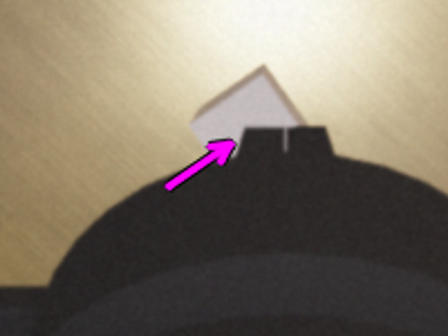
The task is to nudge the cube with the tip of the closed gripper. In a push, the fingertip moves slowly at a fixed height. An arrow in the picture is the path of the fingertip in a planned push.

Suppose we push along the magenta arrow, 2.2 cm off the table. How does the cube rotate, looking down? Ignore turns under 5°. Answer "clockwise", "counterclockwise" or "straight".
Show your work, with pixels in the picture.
The push goes from (168, 186) to (230, 144).
In the picture, it goes mostly right.
The center of mass is at (253, 126).
The push's line passes through the center of mass.
Pushing right, through the center of mass, slides it with almost no turn.
Answer: straight
